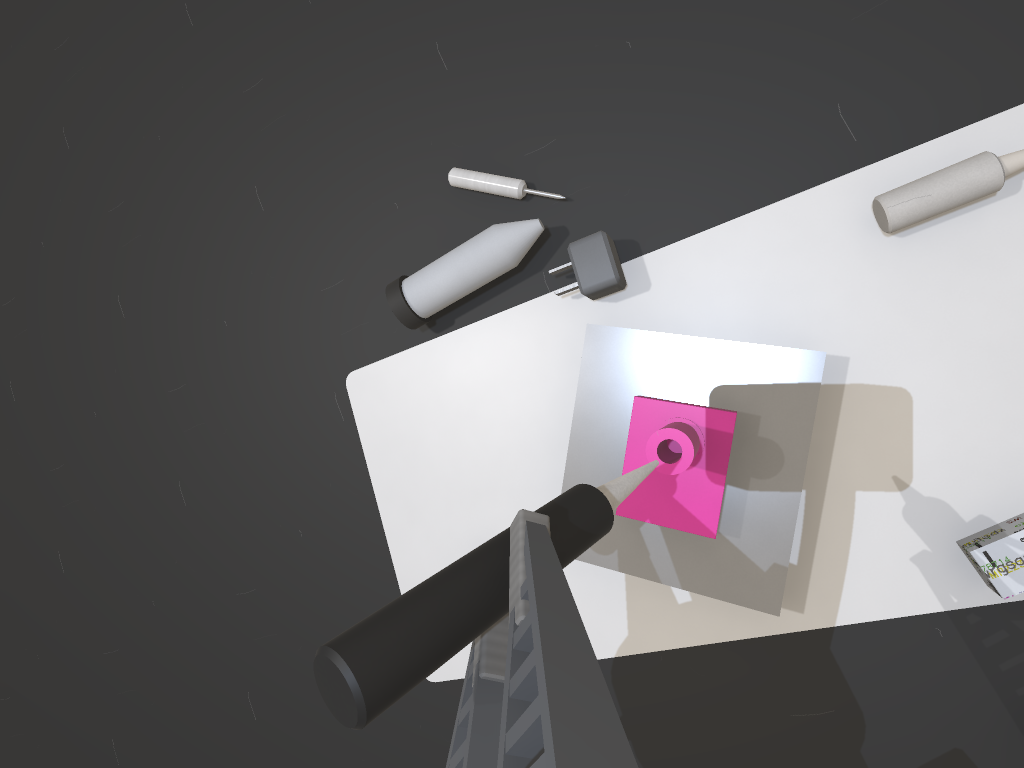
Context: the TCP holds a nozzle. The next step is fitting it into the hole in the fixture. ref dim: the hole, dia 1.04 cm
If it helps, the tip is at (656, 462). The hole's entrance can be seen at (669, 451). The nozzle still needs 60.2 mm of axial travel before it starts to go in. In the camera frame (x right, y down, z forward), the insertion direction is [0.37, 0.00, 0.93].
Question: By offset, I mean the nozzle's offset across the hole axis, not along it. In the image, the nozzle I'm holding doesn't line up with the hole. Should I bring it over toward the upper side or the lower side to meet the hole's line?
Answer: lower
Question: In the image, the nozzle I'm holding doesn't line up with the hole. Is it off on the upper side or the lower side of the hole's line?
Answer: upper
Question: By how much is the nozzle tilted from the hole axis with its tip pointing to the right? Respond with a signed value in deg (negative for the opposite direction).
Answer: 20
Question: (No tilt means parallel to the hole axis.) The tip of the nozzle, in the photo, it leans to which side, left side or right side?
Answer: right
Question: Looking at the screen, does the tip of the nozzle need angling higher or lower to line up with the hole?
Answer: Lower
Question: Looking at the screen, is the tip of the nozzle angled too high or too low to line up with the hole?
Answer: Too high
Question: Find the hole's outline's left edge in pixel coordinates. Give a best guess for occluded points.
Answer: (656, 450)
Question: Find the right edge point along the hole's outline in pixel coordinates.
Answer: (682, 452)
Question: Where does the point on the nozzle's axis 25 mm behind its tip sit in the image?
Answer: (615, 491)
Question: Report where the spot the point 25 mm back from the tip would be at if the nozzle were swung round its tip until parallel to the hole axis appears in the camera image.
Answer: (644, 474)
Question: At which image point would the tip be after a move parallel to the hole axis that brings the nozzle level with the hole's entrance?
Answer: (675, 443)
